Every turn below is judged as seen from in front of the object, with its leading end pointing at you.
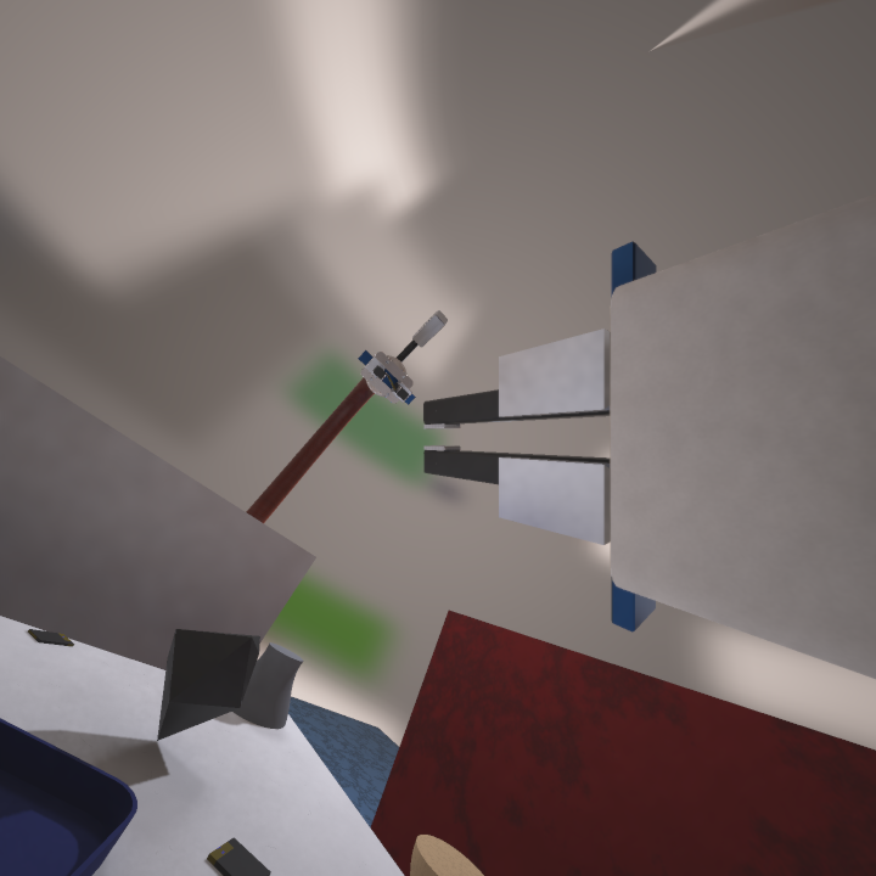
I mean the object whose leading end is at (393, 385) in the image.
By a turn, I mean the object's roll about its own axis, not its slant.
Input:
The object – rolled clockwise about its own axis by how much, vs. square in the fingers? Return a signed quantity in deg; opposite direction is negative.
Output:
21.5
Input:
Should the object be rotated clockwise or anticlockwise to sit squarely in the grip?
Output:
anticlockwise
